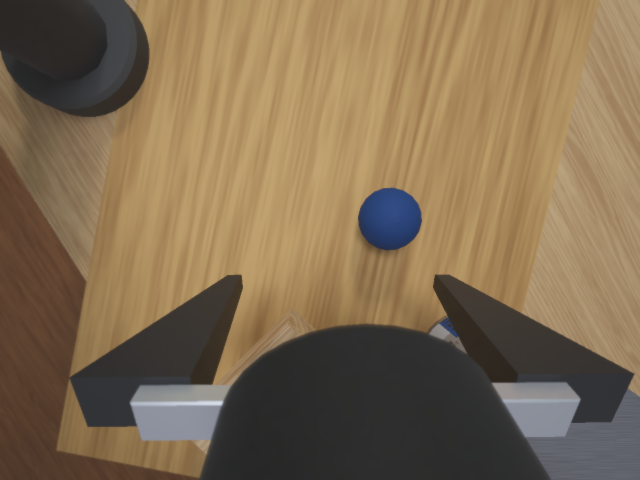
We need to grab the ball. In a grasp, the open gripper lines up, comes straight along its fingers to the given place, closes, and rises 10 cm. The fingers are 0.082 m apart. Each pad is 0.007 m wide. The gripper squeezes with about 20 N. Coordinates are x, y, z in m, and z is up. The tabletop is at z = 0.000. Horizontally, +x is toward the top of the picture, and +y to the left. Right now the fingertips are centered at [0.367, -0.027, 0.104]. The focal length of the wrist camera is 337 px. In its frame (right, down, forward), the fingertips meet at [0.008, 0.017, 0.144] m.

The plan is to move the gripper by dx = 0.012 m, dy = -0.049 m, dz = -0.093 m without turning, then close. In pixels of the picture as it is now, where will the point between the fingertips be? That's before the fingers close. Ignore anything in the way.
[398, 241]

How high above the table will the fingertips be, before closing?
0.011 m

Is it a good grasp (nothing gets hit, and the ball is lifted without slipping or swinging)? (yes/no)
no

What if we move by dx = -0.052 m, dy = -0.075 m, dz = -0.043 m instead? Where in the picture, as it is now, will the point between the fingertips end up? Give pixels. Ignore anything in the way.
[465, 357]

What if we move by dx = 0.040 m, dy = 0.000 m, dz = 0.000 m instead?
[338, 187]

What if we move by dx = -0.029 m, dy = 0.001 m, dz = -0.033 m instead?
[332, 323]

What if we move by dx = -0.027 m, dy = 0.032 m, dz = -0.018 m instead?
[270, 330]
